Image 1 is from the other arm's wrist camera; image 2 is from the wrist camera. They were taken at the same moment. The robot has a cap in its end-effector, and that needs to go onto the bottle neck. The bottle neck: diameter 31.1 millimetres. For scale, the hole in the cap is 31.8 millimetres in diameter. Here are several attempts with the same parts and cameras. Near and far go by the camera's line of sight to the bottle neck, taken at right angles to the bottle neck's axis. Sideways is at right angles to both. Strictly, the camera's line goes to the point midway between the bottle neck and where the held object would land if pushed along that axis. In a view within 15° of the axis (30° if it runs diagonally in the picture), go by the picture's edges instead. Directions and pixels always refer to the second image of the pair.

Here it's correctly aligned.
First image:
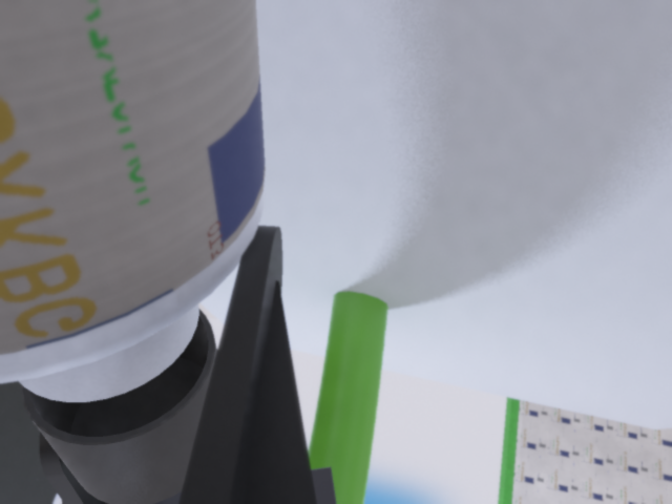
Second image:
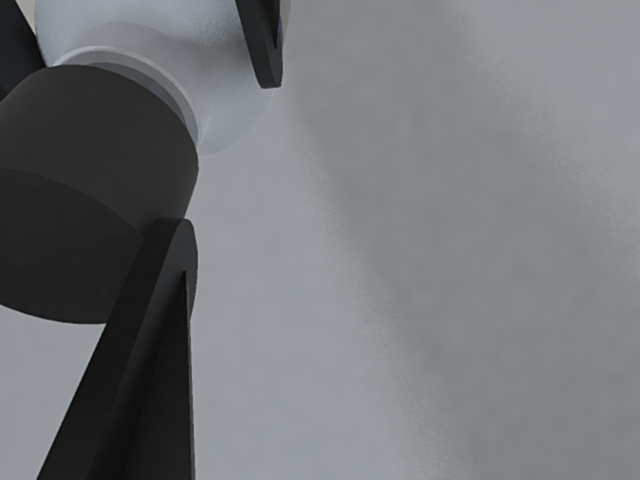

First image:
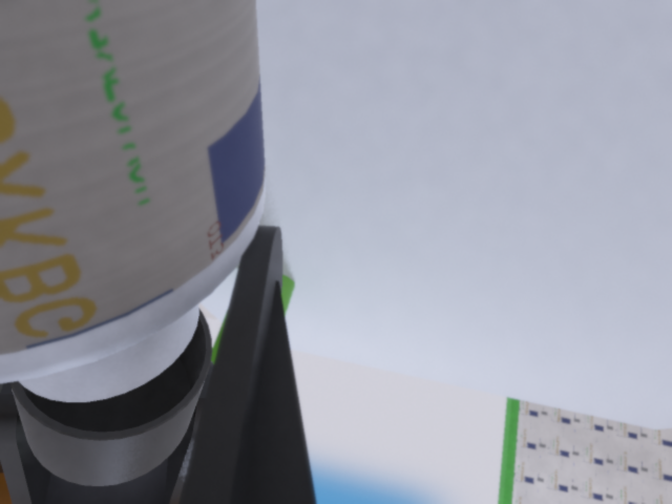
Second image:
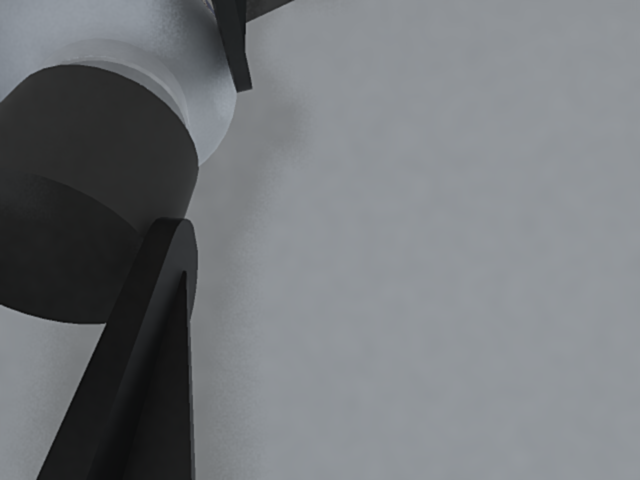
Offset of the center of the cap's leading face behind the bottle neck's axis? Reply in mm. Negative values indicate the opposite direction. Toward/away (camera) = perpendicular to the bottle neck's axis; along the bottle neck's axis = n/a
-0.1
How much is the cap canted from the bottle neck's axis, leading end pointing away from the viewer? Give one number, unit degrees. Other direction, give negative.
-14
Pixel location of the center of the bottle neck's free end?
(109, 136)
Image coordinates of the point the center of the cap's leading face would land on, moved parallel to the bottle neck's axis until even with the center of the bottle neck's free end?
(110, 136)
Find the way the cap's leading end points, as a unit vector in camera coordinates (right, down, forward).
[0.03, -0.71, 0.70]

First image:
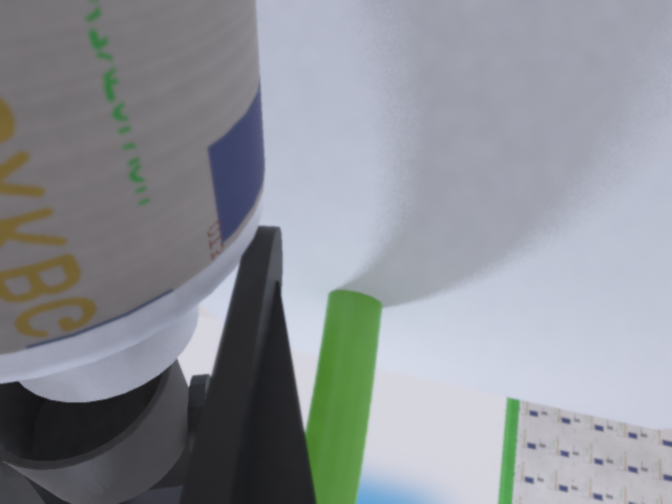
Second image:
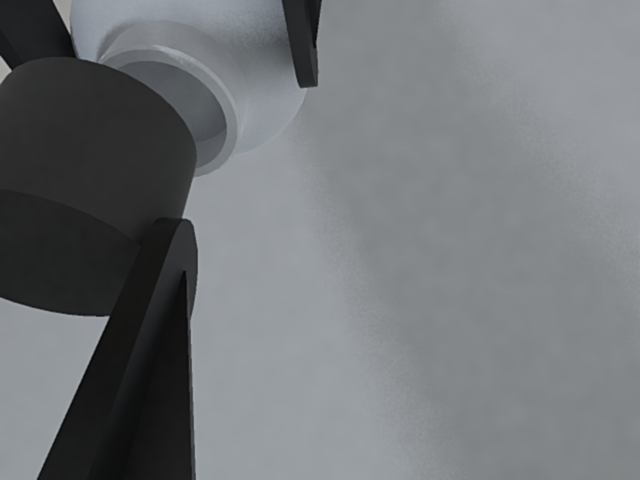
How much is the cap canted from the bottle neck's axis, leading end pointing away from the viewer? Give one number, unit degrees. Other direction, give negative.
-7
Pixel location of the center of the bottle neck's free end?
(164, 121)
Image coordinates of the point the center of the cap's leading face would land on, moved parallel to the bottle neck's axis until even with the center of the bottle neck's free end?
(121, 110)
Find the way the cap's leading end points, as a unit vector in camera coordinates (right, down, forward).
[0.04, -0.80, 0.60]

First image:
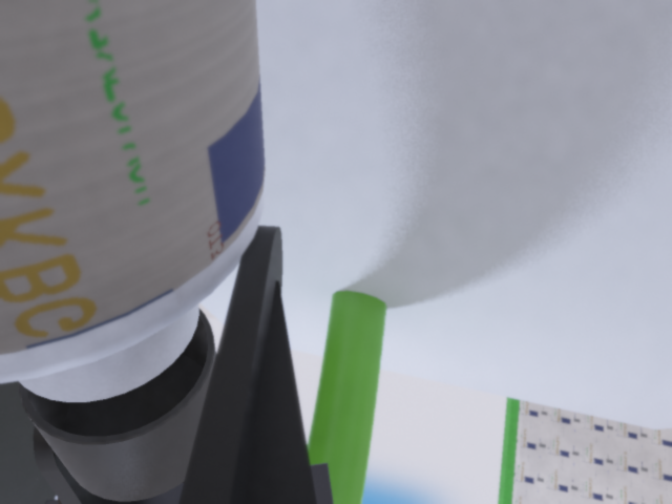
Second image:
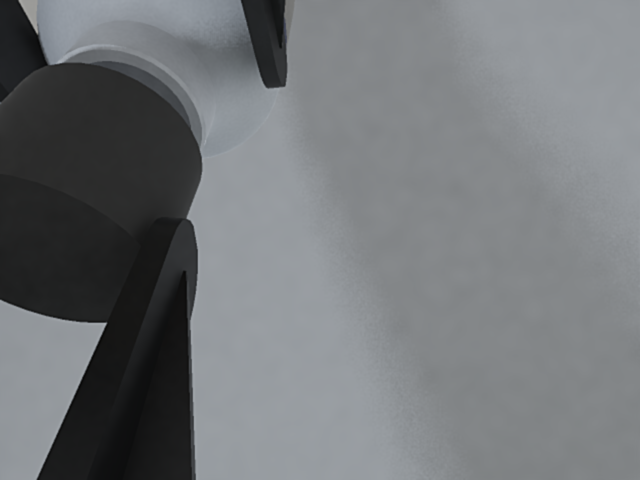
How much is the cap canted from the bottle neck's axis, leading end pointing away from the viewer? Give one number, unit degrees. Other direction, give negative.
-3
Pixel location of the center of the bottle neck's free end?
(127, 122)
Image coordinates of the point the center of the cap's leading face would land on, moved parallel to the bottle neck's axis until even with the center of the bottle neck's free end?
(127, 122)
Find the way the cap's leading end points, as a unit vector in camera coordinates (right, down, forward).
[0.08, -0.74, 0.67]

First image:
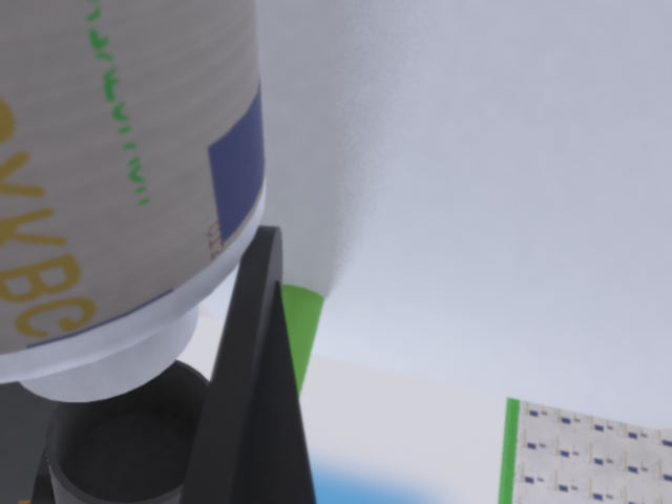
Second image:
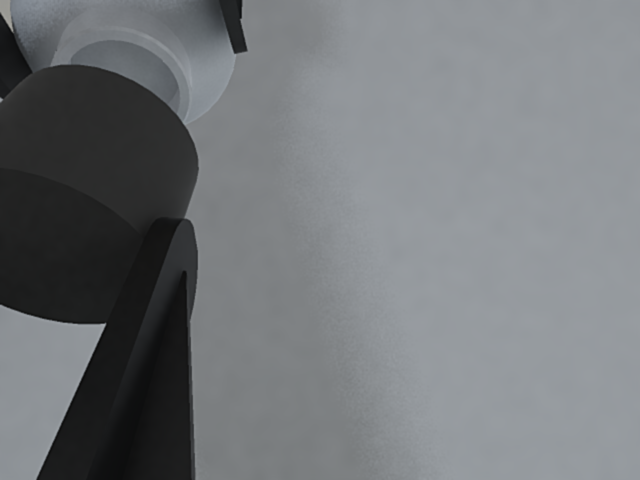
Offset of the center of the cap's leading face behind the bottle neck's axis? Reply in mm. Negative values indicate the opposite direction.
-3.7
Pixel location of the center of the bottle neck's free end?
(124, 93)
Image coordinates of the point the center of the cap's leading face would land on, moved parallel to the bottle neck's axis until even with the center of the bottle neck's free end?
(119, 78)
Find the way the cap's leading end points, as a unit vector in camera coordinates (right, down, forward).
[0.03, -0.71, 0.70]

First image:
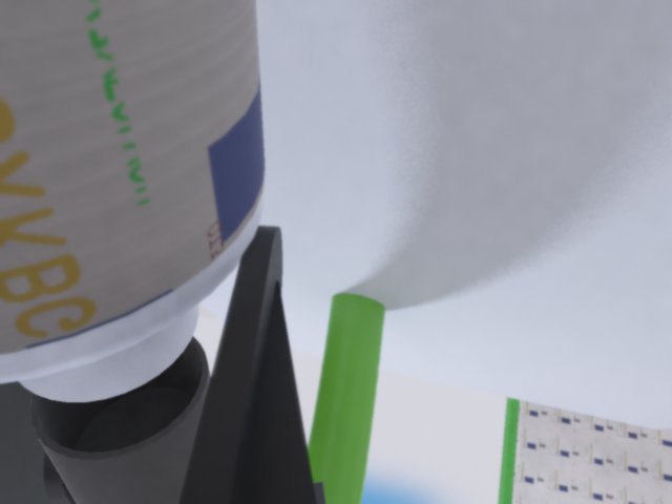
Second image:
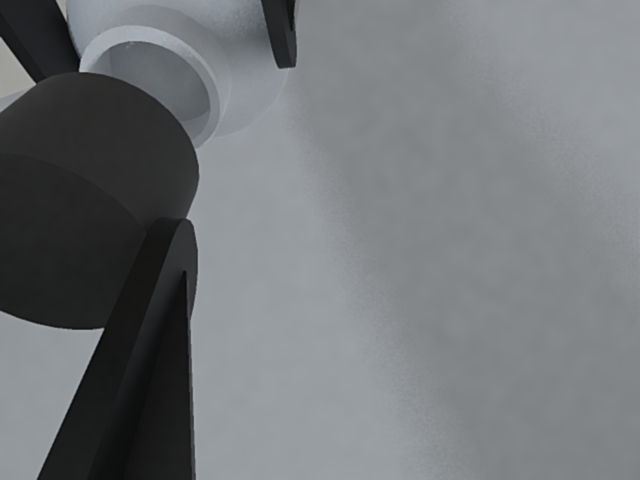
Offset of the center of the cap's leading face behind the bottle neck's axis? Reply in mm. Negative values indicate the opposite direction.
3.0
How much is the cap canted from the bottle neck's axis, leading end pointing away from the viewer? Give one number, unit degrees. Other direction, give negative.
5
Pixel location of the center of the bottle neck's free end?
(152, 98)
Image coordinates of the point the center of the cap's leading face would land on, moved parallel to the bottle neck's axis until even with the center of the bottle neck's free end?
(141, 104)
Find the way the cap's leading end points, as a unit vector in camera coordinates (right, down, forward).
[0.02, -0.63, 0.77]
